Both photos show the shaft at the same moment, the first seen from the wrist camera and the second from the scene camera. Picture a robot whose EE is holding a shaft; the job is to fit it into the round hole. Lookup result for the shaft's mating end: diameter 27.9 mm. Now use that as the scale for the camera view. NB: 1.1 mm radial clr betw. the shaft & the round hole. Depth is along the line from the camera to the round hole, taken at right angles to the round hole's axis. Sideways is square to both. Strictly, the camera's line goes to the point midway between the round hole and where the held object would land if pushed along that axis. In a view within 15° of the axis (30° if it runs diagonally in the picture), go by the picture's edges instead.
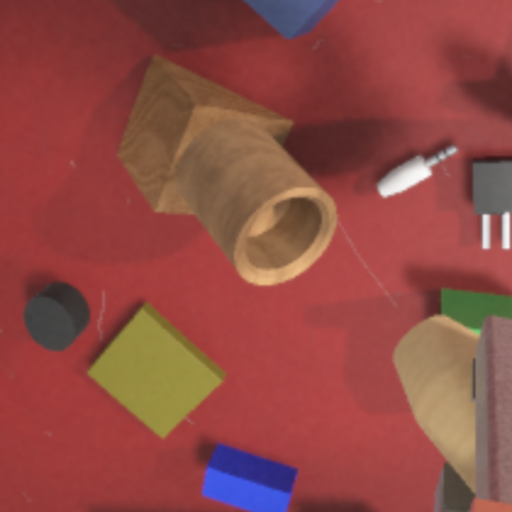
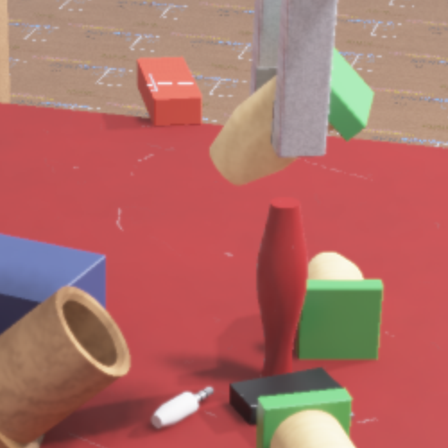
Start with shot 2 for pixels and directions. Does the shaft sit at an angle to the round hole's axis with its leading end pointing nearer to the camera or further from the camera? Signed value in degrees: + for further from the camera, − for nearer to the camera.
2
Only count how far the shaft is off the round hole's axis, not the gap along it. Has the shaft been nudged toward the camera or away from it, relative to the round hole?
Away from it
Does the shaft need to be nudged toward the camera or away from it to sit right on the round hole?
Toward it
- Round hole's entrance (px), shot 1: [287, 237]
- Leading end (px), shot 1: [422, 341]
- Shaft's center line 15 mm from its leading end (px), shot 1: [457, 382]
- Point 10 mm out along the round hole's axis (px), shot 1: [302, 255]
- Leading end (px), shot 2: [226, 165]
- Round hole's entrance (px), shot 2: [93, 330]
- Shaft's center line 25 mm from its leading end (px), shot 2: [277, 124]
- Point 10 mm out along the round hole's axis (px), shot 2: [112, 315]
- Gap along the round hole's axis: 75.5 mm
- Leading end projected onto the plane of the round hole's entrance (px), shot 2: [77, 281]
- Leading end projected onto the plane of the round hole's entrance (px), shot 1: [276, 184]
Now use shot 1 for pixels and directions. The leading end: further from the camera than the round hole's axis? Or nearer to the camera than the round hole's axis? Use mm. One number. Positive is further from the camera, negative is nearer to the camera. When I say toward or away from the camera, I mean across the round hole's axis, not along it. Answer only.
-22.8
